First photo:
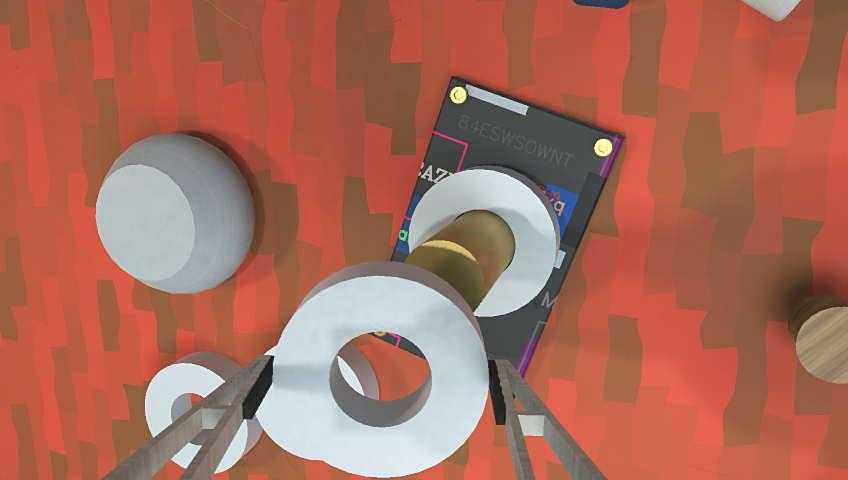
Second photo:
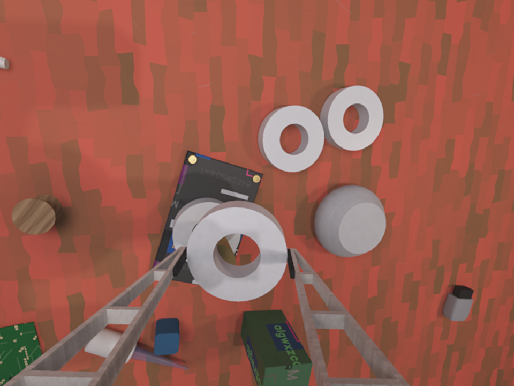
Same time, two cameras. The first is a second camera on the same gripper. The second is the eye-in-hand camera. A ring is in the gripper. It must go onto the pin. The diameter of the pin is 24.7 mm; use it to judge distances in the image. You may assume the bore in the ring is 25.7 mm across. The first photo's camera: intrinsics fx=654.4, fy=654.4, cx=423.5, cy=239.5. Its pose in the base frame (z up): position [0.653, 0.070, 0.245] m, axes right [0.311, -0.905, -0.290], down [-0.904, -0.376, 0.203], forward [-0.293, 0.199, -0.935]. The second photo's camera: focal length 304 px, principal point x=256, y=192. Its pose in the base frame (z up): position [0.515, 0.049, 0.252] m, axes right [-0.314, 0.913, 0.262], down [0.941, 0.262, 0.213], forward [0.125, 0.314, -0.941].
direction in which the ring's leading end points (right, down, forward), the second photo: [0.01, -0.22, 0.98]
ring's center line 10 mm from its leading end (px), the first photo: x=382, y=372
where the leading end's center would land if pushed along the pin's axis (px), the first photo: x=404, y=335
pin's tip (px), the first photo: x=441, y=282
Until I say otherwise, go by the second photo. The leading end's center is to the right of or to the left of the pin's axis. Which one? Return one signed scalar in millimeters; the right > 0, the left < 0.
16.4
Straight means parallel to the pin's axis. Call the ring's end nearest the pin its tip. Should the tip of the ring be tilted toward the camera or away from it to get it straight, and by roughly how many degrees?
Toward the camera, 6°
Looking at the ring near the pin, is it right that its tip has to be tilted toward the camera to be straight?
Yes
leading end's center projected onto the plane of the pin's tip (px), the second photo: x=233, y=235
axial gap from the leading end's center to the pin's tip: 16.8 mm
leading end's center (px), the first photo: x=384, y=357
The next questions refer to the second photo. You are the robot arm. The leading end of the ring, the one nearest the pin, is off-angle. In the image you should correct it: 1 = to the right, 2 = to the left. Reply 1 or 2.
2
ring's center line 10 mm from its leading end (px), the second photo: x=237, y=252
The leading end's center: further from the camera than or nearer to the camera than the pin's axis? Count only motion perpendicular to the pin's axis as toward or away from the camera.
nearer
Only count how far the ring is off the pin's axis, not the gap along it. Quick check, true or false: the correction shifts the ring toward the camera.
False
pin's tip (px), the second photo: x=216, y=262
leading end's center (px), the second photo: x=238, y=245
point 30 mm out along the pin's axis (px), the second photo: x=224, y=286
